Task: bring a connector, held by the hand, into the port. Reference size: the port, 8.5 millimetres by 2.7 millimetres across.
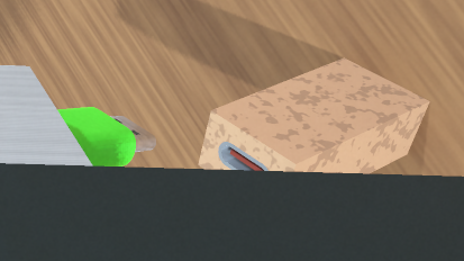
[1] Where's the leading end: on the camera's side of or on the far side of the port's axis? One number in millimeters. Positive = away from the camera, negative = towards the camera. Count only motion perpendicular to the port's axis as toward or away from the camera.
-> +10

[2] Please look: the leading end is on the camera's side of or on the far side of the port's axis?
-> far side

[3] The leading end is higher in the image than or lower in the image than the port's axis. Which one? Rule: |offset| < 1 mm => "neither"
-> higher

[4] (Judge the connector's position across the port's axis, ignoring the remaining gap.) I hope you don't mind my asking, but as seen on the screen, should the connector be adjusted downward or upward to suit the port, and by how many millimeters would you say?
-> Downward, 11 mm

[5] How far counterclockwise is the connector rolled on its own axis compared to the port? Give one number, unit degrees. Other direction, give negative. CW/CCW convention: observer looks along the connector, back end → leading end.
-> -1

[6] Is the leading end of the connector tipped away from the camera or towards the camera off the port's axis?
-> away

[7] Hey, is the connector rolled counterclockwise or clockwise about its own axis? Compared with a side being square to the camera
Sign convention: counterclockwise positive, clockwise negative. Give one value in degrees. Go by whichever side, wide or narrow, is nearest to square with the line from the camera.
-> -34

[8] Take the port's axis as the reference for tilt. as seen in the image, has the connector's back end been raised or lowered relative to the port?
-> it's been raised.
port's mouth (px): (243, 164)
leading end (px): (136, 132)
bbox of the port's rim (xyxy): [221, 145, 266, 183]
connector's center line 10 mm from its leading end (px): (94, 137)
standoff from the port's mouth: 7 mm
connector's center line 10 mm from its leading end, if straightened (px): (85, 152)
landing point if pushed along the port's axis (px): (171, 118)
